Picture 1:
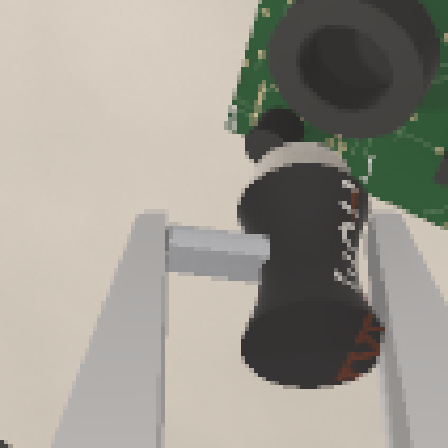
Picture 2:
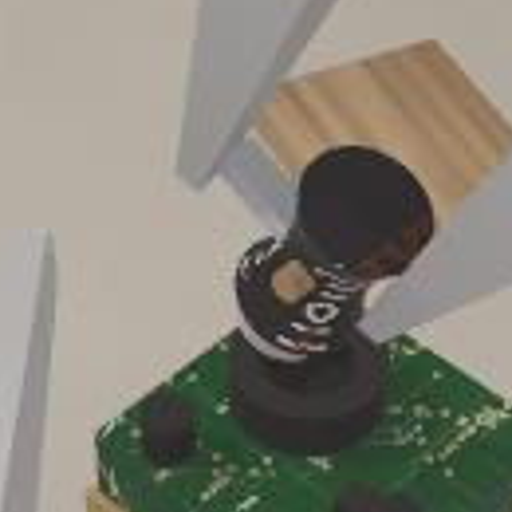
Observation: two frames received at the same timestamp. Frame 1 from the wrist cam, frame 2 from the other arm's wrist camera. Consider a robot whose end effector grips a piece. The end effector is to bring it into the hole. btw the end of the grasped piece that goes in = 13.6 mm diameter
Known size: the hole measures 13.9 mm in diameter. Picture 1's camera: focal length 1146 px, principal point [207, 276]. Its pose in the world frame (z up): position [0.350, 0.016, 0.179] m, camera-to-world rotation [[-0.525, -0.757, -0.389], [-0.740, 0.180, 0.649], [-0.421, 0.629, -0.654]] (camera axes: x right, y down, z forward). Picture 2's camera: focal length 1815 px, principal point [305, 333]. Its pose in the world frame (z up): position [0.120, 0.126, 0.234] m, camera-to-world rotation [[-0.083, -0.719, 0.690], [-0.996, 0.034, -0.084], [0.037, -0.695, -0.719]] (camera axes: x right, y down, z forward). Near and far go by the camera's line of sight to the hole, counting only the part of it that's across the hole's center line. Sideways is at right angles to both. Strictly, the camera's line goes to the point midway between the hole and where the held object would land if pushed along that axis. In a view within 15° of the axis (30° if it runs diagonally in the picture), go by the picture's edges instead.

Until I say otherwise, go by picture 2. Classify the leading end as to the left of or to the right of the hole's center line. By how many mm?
4 mm left

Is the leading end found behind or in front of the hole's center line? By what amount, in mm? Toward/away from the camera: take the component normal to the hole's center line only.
7 mm in front

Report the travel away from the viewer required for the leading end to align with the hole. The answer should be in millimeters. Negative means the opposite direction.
7

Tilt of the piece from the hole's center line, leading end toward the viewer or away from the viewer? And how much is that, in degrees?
17° away

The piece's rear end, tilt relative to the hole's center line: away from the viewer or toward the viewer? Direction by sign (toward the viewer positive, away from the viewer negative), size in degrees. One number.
17

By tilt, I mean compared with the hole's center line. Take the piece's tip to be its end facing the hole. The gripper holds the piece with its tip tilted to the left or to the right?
The tip is tilted to the left.

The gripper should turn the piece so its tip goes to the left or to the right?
So the tip goes to the right.
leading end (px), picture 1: [300, 176]
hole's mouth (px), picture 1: [343, 70]
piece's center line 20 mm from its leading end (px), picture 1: [308, 282]
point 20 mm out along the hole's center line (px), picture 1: [292, 146]
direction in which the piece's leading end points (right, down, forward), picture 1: [0.00, -0.75, 0.66]
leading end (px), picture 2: [281, 316]
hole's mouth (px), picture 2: [309, 357]
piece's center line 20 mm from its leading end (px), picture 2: [335, 249]
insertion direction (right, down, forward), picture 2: [-0.04, 0.69, 0.72]
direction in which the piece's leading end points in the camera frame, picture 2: [-0.35, 0.41, 0.84]
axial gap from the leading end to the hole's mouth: 16 mm
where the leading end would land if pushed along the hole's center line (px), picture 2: [278, 393]
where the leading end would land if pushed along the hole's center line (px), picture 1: [338, 117]

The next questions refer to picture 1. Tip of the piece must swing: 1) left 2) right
2

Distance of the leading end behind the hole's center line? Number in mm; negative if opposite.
8

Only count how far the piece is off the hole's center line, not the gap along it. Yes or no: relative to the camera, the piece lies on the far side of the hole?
Yes
